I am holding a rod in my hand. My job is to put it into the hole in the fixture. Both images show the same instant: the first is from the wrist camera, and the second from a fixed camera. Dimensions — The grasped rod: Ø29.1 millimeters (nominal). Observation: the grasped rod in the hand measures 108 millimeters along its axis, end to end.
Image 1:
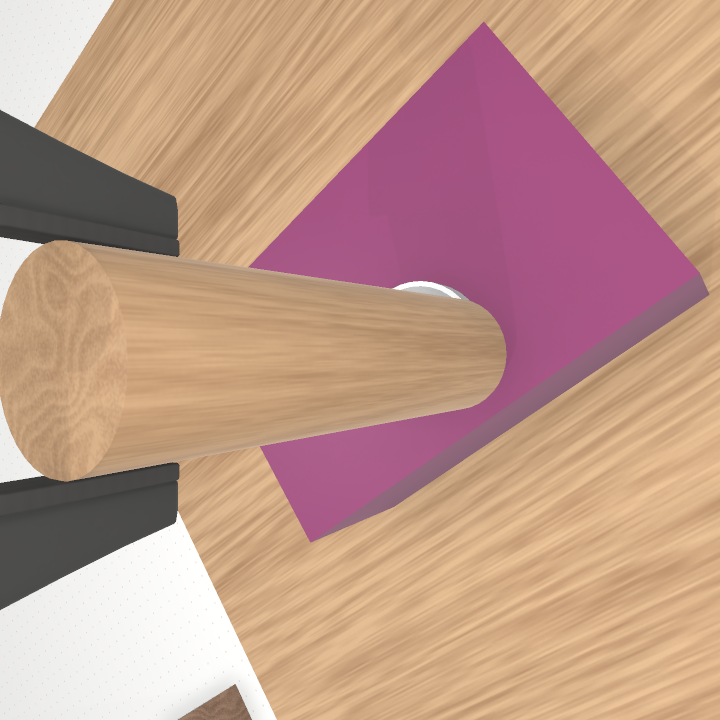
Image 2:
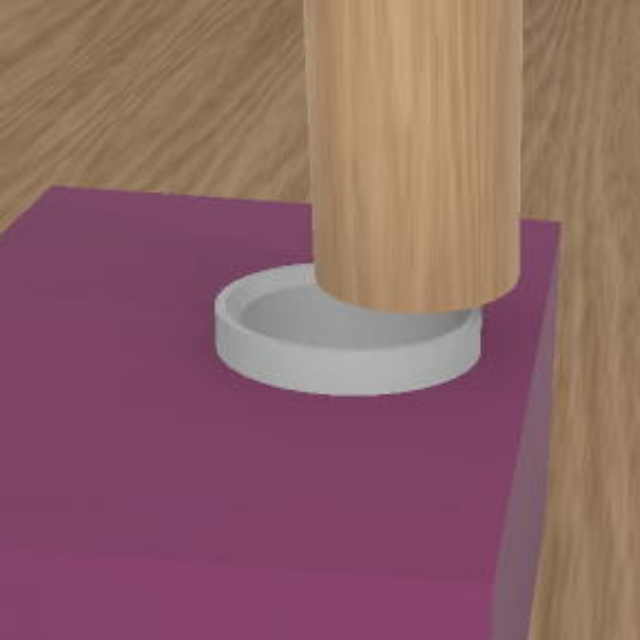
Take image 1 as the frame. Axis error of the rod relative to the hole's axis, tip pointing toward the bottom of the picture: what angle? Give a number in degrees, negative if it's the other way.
-1

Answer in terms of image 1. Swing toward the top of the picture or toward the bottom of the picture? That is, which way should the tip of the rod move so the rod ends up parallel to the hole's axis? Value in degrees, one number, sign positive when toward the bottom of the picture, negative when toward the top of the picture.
+1

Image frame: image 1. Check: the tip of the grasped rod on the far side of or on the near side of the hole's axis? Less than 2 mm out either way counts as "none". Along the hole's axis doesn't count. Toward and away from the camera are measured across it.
Near side

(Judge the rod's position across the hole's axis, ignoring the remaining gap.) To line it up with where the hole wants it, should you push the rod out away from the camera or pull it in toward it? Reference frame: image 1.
Push out

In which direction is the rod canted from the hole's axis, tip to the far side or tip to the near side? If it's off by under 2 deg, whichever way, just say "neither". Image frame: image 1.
Near side

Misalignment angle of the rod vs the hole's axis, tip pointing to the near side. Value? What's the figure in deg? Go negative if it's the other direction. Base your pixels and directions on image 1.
+4
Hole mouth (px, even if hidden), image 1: (416, 348)
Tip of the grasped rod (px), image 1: (453, 354)
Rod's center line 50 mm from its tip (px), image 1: (339, 356)
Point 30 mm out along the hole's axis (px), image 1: (360, 346)
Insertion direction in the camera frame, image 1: [0.52, 0.00, 0.85]
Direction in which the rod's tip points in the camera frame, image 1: [0.57, -0.02, 0.82]
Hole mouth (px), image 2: (349, 304)
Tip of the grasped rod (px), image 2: (417, 273)
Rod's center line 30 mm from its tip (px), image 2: (414, 65)
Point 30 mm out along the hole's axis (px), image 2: (350, 89)
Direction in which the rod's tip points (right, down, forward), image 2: [-0.03, 0.86, 0.51]
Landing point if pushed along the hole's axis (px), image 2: (416, 288)
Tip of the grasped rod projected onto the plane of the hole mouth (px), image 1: (456, 354)

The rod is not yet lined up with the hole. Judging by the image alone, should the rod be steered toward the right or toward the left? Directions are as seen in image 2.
Toward the left
